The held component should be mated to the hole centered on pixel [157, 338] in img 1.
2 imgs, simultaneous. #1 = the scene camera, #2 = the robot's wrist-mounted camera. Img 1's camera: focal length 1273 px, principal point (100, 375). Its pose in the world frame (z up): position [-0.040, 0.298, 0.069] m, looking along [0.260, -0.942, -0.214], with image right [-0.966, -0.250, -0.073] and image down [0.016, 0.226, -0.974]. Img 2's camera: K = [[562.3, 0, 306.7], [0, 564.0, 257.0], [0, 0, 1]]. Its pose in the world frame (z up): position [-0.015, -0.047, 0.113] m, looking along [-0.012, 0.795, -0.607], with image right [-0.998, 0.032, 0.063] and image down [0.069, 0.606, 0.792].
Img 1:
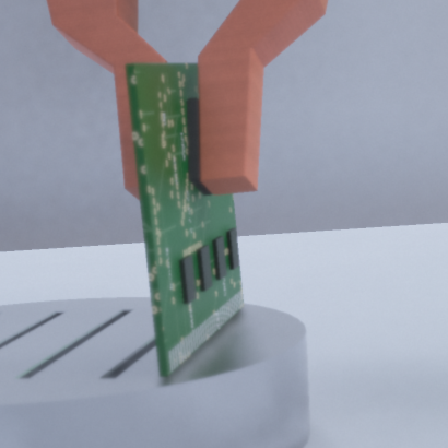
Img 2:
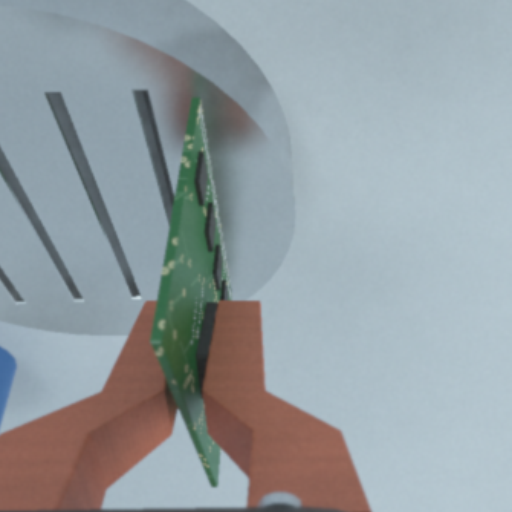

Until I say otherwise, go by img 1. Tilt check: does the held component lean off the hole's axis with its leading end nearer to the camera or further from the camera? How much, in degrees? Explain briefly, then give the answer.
If it were straight, the held component would be seen about 79° from end-on
It's seen about 80° from end-on
Its rear end leans 80 - 79 = 1° further from the camera, so its leading end points nearer to the camera
Final answer: nearer, 1°
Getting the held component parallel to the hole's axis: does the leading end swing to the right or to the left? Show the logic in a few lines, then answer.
Leading end at (207, 337)
50 mm back along its center line: (180, 80)
If it were straight, that would be at (192, 79)
The difference has a component of 11.7 px to the left
At about 5.28 px/mm, that's 11.7 / 5.28 = 2.2 mm
Its rear end leans asin(2.2 / 50) = 3° that way, so its leading end points to the right
Final answer: left
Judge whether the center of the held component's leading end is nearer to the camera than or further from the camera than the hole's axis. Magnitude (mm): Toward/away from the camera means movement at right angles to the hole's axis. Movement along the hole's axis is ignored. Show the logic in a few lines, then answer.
Img 1: leading end at (207, 337), hole at (157, 338)
Img 2: leading end at (216, 216), hole at (172, 214)
Let g be the gap along the axis, d the offset away from img 1's camera, and s the offset to the right in img 1
s ≈ 9.8 mm
In img 1 it looks -0.5 mm out along the axis: 0.98 g + 0.19 d = -0.5
In img 2 it looks -0.9 mm out along the axis: 0.75 g - 0.58 d - 0.31 s = -0.9
Solving: g = 0.2 mm, d = -3.5 mm
Final answer: nearer, 3.5 mm
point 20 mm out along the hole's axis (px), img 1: (151, 239)
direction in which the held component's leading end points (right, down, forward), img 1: [0.12, 0.97, 0.20]
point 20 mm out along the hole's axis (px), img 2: (164, 283)
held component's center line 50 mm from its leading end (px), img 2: (194, 417)
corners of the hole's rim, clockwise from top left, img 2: (134, 94), (147, 93), (197, 294), (189, 294)
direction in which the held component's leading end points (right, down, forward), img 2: [-0.02, -0.79, 0.61]
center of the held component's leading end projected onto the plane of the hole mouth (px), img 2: (216, 215)
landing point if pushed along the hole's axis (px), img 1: (207, 338)
